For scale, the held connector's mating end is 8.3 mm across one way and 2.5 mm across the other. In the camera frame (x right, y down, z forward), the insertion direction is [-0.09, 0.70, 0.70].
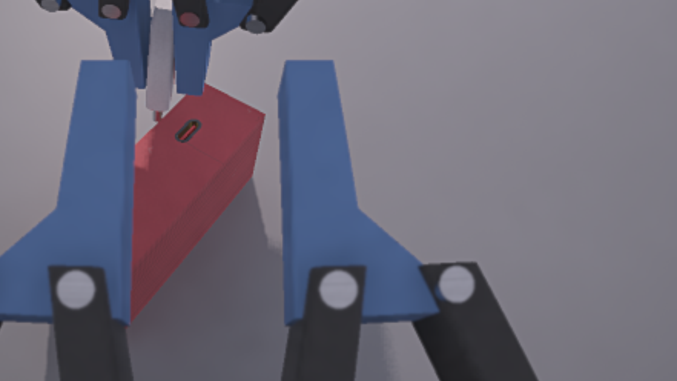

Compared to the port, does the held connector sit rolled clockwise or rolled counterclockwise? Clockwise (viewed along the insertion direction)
counterclockwise
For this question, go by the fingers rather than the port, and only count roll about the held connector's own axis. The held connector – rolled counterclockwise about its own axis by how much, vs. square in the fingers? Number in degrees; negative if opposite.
+4
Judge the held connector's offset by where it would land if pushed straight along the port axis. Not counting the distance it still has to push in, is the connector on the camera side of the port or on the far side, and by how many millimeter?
On the far side, 2.9 mm.
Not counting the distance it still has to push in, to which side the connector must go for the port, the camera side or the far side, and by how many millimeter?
To the camera side, 2.9 mm.
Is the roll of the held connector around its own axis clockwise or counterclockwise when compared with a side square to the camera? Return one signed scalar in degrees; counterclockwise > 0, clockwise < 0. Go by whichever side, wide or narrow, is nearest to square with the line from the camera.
-5
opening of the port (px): (188, 130)
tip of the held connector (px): (158, 112)
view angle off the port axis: 43 degrees
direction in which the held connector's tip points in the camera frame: [-0.11, 0.71, 0.69]
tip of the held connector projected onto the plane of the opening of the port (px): (157, 120)
